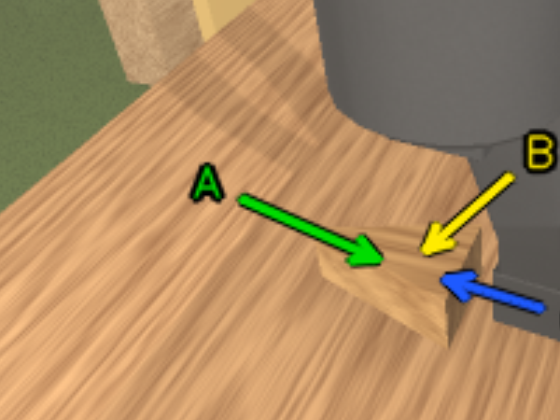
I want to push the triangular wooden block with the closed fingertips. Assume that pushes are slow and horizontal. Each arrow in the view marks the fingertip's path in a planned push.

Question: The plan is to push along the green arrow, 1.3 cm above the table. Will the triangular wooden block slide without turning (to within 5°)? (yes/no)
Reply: no
